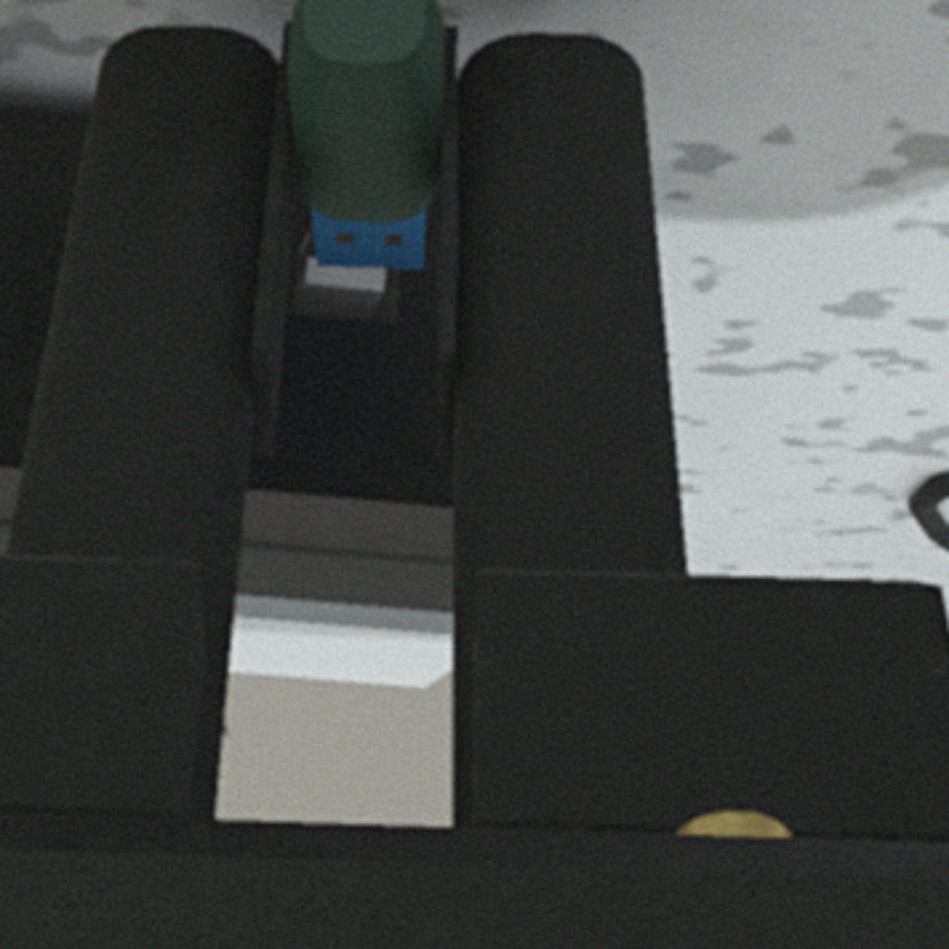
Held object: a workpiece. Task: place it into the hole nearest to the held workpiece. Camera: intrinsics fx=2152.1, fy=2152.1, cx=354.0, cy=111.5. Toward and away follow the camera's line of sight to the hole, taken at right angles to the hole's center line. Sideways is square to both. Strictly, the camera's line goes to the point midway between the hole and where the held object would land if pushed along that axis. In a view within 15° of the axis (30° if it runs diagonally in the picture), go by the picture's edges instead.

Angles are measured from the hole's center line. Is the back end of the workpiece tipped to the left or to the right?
left
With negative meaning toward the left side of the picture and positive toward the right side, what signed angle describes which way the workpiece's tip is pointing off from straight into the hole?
+10°
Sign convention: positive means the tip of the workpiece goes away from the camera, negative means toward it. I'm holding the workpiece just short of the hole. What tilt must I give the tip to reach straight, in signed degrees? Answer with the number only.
2
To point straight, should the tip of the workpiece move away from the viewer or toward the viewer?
away
